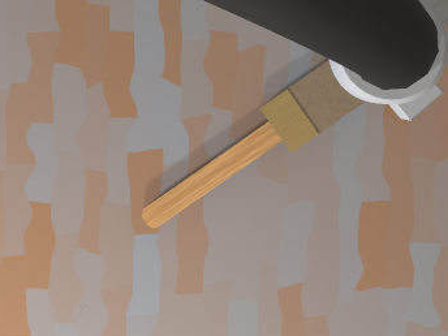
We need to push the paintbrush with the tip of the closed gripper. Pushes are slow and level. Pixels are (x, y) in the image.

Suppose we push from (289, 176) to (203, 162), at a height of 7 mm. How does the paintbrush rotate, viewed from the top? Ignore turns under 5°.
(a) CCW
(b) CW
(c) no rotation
b
